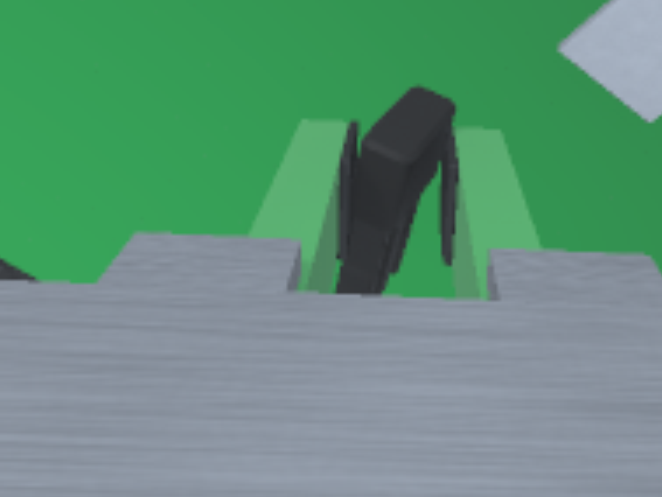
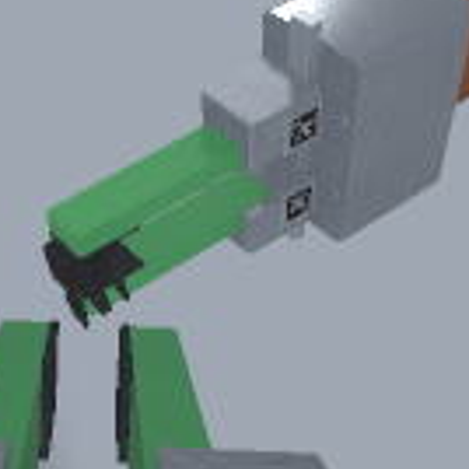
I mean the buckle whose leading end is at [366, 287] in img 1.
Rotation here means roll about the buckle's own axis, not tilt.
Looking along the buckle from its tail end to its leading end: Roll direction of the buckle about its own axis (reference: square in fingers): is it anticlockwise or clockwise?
Clockwise
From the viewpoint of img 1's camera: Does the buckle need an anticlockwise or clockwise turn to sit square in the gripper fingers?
Anticlockwise
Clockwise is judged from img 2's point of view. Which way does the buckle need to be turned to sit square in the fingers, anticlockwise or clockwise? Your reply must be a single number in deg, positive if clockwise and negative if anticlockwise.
23
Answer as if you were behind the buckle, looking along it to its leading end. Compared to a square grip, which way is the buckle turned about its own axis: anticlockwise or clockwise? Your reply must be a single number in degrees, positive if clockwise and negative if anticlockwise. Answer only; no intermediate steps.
23
